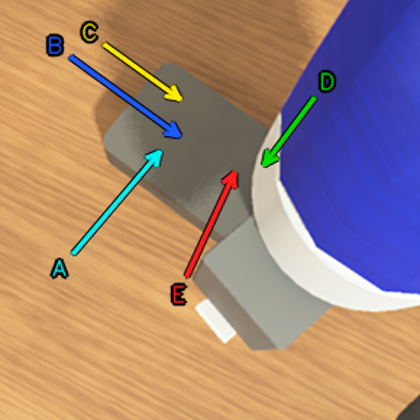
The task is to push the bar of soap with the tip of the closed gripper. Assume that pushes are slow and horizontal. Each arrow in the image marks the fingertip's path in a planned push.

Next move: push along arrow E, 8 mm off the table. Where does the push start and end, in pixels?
From (187, 275) to (234, 173)

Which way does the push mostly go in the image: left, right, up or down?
up

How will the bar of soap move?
It slides, and turns counterclockwise by about 30° (seen from above).
